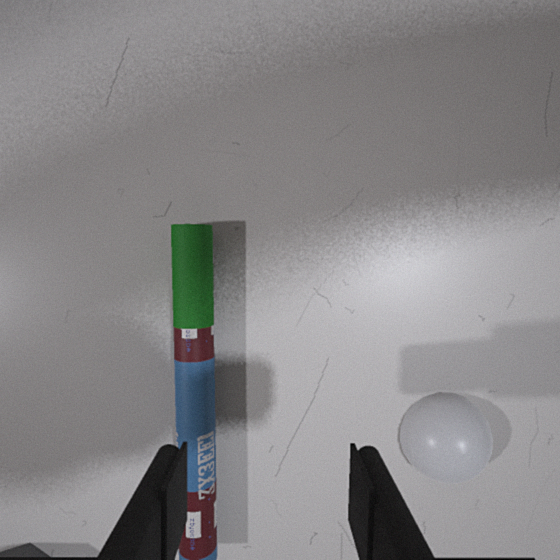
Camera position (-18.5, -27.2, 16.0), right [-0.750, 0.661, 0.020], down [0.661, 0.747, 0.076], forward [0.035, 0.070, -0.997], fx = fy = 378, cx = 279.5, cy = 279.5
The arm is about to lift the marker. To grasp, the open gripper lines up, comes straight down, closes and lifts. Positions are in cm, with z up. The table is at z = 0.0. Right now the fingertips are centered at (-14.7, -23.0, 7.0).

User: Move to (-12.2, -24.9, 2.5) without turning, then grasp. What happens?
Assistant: The fingers miss it, and close on air.

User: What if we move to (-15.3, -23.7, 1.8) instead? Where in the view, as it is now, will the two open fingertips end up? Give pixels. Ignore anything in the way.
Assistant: (216, 373) and (321, 374)

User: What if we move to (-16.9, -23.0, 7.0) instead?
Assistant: (253, 423) and (415, 424)

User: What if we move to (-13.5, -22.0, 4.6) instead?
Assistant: (197, 481) and (324, 482)

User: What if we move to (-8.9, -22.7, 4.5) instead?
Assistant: (76, 554) and (202, 554)

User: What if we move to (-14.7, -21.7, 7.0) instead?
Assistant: (221, 516) and (380, 516)

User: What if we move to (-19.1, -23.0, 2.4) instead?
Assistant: (304, 326) and (413, 328)

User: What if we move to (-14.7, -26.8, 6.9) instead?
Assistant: (81, 367) and (247, 368)
